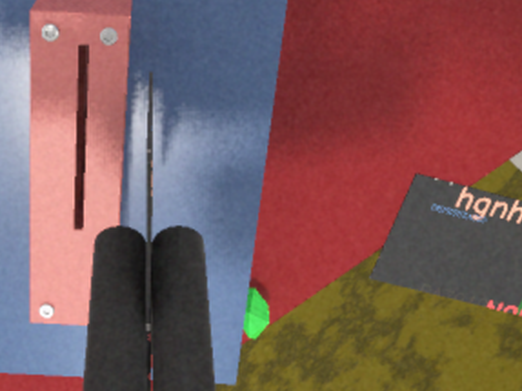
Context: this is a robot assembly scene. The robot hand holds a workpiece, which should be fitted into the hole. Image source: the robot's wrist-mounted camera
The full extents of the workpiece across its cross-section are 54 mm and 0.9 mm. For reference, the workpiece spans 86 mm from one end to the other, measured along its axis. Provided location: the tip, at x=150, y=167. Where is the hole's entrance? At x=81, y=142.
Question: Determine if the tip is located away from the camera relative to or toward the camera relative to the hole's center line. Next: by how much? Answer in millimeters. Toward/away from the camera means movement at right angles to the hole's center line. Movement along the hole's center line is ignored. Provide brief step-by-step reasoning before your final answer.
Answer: Tip at x=150, y=167, hole at x=81, y=142
Gap along the axis ≈ 4.7 mm
Pushed straight in, it lands at x=150, y=160
Its miss has a component of 12.4 px away from the camera
Scale that way ≈ 3.27 px/mm
Offset = 12.4 / 3.27 = 3.8 mm
So: 3.8 mm away
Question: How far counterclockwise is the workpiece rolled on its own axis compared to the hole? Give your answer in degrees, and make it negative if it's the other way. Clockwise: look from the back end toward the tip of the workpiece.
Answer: +4
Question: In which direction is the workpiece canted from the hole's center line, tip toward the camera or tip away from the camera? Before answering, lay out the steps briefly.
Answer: If it were straight, the workpiece would be seen about 22° from end-on
It's seen about 17° from end-on
Its back end leans 22 - 17 = 5° toward the camera, so its tip points away from the camera
So: away
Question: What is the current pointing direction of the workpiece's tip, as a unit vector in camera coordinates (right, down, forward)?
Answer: [0.01, -0.35, 0.94]
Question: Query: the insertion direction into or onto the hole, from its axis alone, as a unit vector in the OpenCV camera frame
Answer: [0.00, -0.43, 0.90]
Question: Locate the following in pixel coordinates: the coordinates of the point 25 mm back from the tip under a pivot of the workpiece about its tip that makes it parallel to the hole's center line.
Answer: x=151, y=203
